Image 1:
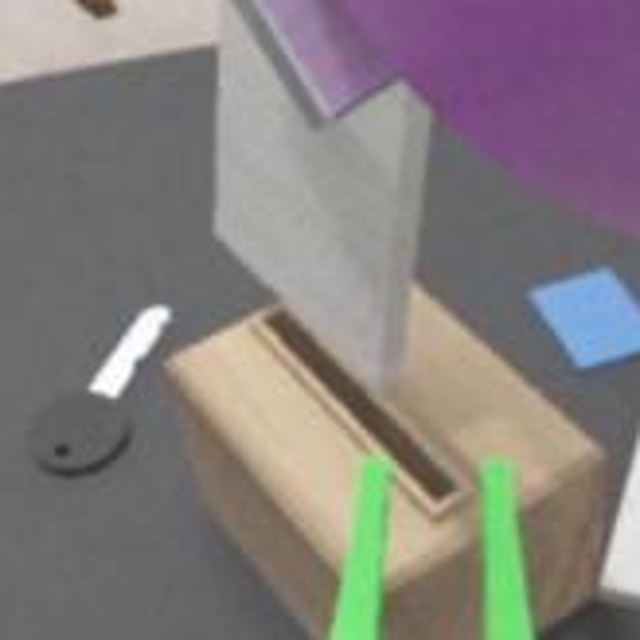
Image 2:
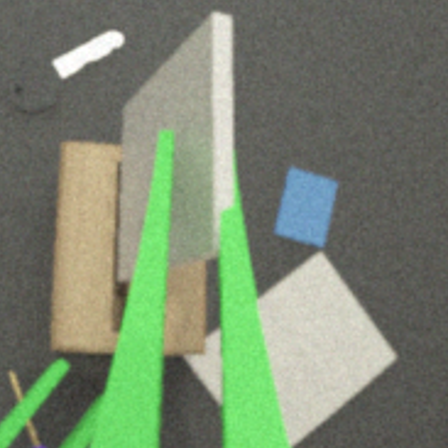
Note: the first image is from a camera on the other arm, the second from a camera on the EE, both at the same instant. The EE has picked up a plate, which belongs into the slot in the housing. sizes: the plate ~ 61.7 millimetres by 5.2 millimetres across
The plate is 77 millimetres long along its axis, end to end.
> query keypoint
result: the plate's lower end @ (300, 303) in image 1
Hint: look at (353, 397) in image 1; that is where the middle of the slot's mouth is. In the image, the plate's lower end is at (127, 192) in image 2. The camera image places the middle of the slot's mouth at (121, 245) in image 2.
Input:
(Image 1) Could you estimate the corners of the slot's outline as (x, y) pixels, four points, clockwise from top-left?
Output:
(260, 318), (283, 307), (460, 487), (435, 502)
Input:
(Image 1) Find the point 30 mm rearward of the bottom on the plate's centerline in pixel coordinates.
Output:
(307, 167)
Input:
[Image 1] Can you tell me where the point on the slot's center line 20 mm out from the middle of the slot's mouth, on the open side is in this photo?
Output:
(342, 321)
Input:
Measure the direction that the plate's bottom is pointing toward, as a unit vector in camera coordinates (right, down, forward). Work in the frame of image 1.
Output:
[-0.11, 0.79, 0.61]
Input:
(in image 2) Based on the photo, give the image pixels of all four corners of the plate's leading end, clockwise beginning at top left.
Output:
(123, 107), (137, 109), (132, 281), (117, 280)
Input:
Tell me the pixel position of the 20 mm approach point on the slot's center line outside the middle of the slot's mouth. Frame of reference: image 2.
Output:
(126, 238)
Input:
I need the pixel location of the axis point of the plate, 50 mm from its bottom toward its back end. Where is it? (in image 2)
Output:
(181, 154)
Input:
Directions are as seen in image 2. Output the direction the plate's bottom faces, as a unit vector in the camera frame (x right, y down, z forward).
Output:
[-0.41, 0.33, 0.85]
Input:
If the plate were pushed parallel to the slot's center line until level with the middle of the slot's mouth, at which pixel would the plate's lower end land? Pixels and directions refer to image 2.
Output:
(124, 198)
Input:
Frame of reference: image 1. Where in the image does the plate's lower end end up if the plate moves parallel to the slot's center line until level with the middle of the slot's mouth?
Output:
(308, 348)
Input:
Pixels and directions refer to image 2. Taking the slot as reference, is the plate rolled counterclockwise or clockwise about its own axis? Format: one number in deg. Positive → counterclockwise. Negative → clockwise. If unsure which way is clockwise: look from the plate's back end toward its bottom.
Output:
0
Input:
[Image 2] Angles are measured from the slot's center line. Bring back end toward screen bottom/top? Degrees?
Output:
Toward screen bottom, 2°
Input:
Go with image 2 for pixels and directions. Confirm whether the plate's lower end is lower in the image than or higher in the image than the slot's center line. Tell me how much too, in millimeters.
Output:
higher, 17 mm
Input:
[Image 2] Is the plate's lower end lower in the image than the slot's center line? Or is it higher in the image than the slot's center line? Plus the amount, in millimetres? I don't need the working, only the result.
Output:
higher, 17 mm
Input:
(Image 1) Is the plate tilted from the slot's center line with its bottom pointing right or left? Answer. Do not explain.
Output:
left
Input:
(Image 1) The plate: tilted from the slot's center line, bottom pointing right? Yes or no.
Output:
no
